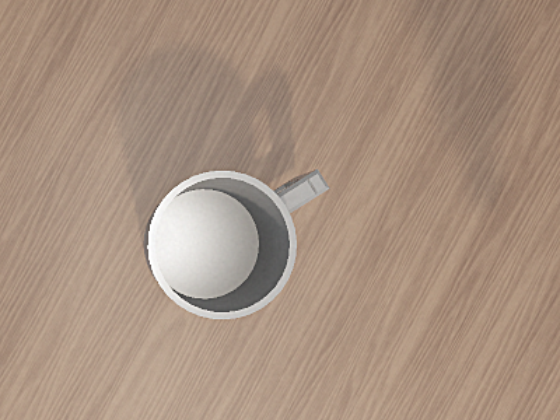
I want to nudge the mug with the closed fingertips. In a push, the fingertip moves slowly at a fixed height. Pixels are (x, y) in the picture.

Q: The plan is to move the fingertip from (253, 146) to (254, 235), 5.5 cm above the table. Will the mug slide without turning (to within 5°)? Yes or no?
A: No
